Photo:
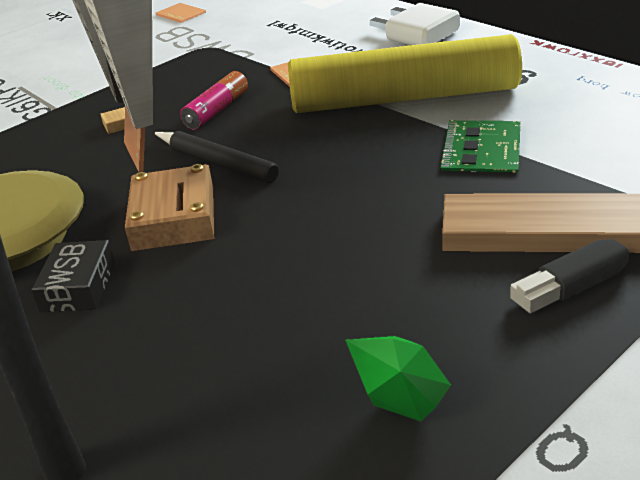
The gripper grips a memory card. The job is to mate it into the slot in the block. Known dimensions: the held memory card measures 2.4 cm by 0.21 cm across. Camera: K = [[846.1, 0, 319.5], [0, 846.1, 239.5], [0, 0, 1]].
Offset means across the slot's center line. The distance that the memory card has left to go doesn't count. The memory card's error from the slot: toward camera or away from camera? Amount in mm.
Away from camera, 14.5 mm.

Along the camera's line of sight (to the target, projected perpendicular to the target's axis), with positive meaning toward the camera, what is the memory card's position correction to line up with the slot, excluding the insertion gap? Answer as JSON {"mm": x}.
{"mm": 14.5}

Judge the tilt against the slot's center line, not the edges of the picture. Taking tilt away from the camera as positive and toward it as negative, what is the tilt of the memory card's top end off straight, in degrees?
-9°

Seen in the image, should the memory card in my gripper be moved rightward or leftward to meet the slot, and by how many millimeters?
Rightward, 16.4 mm

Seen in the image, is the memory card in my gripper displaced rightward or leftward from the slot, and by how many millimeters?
Leftward, 16.4 mm

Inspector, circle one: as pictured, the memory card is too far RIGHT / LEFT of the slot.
Left

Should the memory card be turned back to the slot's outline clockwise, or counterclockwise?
clockwise

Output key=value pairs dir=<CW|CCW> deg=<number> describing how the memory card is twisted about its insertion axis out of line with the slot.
dir=CCW deg=19

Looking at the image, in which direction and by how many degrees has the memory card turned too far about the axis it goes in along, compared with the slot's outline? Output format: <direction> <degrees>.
counterclockwise 19

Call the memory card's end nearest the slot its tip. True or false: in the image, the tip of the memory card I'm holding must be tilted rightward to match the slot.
True

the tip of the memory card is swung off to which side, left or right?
left

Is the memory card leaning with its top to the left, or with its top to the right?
Top to the right
